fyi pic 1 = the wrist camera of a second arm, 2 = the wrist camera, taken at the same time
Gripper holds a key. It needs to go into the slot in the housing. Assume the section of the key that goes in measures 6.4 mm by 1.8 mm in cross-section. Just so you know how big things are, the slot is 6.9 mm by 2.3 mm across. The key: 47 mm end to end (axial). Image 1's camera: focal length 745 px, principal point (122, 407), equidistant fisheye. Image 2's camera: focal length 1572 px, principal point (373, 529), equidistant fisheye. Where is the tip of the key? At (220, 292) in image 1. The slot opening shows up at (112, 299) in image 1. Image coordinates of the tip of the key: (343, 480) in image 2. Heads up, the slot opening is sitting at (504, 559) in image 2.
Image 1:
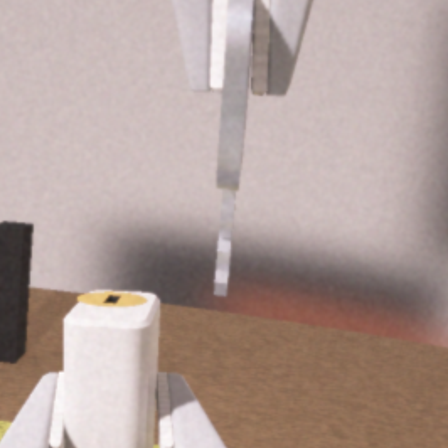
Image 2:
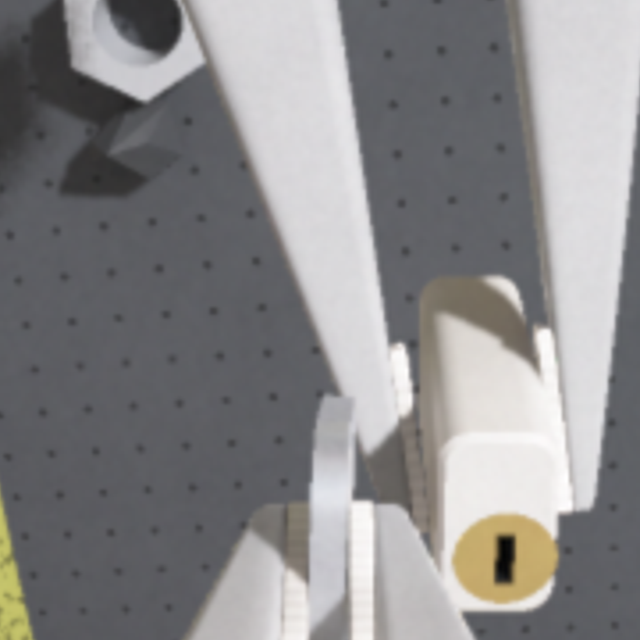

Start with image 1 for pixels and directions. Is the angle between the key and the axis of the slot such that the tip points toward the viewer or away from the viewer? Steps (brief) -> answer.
If it were straight, the key would be seen about 78° from end-on
It's seen about 61° from end-on
Its rear end leans 78 - 61 = 17° toward the viewer, so its tip points away from the viewer
=> away
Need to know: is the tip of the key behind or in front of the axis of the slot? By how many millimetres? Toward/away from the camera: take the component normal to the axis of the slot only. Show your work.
Image 1: tip at (220, 292), slot at (112, 299)
Image 2: tip at (343, 480), slot at (504, 559)
Let g be the gap along the axis, d the offset away from image 1's camera, and s the offset to the right in image 1
s ≈ 17.7 mm
In image 1 it looks 1.6 mm out along the axis: 0.98 g + 0.22 d - 0.02 s = 1.6
In image 2 it looks -11.4 mm out along the axis: 0.53 g + 0.84 d - 0.09 s = -11.4
Solving: g = 5.4 mm, d = -15.1 mm
=> 15.1 mm in front
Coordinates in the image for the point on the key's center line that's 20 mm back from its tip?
(231, 170)
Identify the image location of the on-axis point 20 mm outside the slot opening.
(115, 185)
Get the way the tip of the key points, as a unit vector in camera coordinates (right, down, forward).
[-0.01, 0.79, 0.62]
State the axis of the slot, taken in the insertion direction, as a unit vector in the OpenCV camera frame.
[-0.03, 0.93, 0.36]
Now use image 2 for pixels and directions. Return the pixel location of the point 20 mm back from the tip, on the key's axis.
(337, 522)
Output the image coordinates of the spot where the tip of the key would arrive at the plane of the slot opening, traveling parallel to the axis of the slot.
(343, 457)
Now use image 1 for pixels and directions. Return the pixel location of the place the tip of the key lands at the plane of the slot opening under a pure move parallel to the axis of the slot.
(218, 325)
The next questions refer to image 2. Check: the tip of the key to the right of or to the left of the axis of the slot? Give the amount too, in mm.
17.4 mm left
